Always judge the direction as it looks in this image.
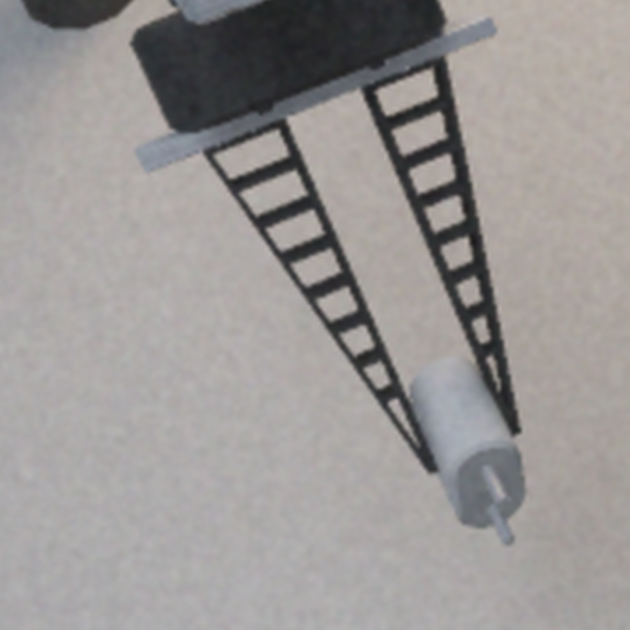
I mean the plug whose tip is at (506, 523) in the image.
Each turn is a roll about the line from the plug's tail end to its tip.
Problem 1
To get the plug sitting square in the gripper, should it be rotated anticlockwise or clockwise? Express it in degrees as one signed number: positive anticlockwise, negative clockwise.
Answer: 6
